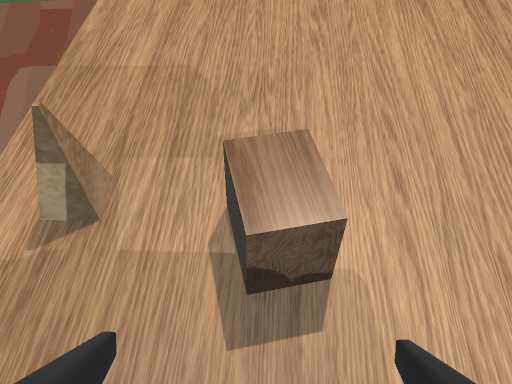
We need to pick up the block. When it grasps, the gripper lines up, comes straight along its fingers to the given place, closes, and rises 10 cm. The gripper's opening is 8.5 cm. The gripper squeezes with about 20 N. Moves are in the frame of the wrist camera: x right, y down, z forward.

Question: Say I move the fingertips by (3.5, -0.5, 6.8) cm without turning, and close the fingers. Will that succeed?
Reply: No
